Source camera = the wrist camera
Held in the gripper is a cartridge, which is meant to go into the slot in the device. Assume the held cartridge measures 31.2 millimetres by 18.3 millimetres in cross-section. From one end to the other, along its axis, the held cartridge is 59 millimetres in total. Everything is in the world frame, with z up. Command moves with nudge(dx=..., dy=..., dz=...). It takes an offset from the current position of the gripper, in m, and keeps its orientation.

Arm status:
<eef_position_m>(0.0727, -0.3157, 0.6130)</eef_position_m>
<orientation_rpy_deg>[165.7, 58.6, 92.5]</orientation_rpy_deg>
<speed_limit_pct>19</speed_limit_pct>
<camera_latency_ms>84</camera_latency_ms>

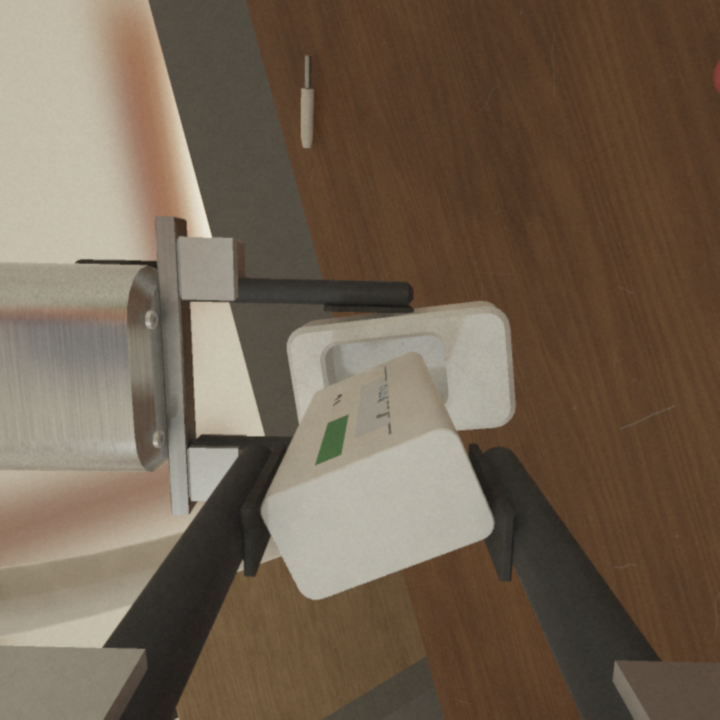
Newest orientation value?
[165.7, 58.6, 92.5]

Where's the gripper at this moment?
(0.0727, -0.3157, 0.6130)
